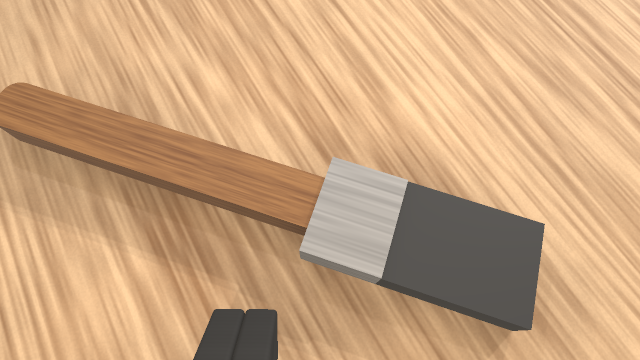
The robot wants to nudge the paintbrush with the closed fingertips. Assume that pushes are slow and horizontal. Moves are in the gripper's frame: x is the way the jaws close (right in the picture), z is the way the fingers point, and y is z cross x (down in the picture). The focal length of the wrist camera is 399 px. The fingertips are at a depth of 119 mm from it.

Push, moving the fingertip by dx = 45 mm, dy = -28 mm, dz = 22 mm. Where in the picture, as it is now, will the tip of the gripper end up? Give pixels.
[390, 221]

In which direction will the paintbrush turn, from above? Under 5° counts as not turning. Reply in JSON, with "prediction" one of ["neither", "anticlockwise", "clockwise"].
{"prediction": "anticlockwise"}

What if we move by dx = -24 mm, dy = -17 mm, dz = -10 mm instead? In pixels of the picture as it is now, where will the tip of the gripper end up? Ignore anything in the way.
[145, 303]
